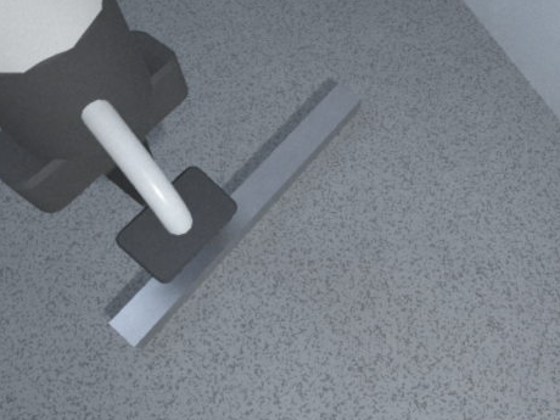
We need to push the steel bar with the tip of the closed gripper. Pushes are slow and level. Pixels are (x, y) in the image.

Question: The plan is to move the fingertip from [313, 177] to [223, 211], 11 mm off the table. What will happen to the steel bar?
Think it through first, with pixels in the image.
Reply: In the image, it goes mostly left.
The center of mass is at [250, 202].
The push's line passes through the center of mass.
Pushing left, through the center of mass, slides it with almost no turn.
Answer: It slides along with almost no turn.
